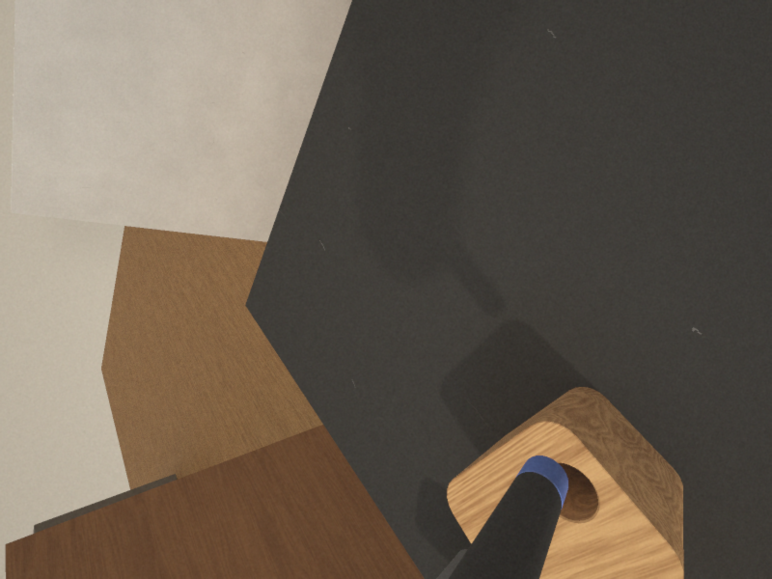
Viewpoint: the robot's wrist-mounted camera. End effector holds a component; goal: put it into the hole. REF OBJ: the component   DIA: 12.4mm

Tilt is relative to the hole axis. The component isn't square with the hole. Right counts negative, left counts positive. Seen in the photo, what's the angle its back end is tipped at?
-6°
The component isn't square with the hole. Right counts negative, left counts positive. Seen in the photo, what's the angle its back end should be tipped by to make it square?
6°
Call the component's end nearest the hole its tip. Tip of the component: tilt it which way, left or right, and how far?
6° to the right
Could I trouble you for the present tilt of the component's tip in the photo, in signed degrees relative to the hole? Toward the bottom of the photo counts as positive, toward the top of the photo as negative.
+4°
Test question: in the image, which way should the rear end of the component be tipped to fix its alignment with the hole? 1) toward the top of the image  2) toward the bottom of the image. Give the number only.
2
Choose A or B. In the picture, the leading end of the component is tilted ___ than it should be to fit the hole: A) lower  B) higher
A
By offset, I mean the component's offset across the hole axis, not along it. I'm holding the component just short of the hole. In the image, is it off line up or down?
up
